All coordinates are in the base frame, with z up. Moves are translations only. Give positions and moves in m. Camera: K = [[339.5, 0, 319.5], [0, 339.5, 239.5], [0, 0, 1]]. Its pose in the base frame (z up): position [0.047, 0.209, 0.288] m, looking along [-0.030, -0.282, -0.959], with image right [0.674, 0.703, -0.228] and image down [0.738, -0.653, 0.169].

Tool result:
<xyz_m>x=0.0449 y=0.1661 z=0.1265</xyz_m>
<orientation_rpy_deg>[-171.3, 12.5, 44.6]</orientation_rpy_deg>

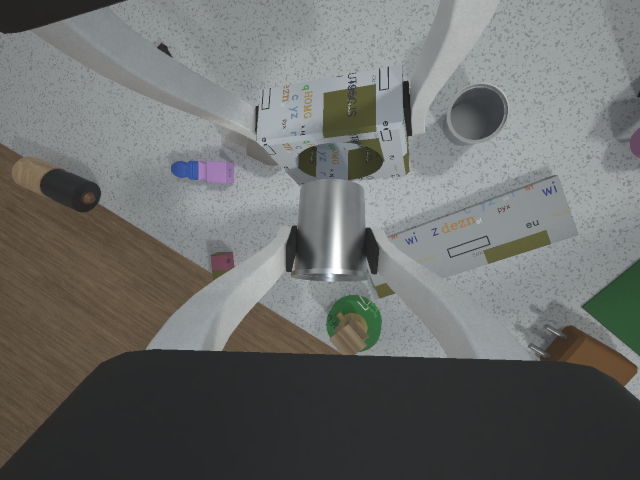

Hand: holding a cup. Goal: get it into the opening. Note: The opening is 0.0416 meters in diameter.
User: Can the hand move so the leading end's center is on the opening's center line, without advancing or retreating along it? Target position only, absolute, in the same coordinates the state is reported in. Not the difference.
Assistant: x=0.0456 y=0.1719 z=0.1345
